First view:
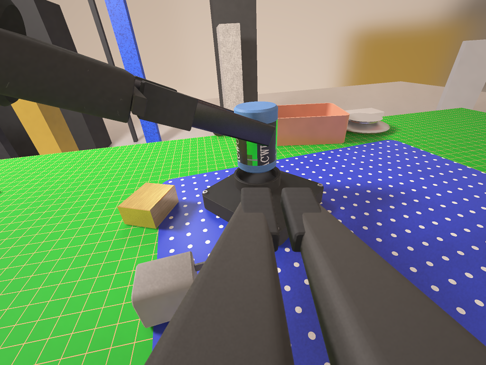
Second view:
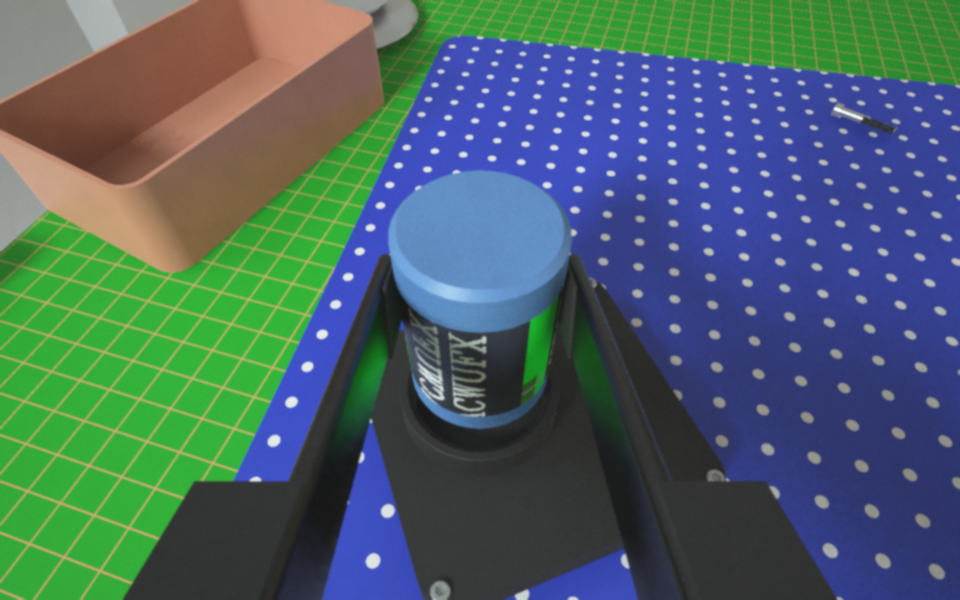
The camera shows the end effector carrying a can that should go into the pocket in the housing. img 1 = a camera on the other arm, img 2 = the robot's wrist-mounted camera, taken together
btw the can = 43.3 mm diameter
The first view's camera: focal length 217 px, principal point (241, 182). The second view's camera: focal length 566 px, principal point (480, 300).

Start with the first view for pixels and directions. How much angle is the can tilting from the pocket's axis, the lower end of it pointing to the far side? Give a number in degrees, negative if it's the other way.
0
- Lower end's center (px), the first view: (256, 165)
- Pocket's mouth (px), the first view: (257, 172)
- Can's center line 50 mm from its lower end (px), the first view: (256, 120)
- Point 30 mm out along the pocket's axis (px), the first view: (256, 148)
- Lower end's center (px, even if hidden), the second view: (480, 369)
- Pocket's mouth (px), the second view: (479, 383)
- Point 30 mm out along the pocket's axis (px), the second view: (479, 332)
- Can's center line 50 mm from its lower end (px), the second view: (480, 266)
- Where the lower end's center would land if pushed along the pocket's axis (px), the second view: (479, 384)
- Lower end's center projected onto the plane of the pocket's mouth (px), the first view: (257, 172)
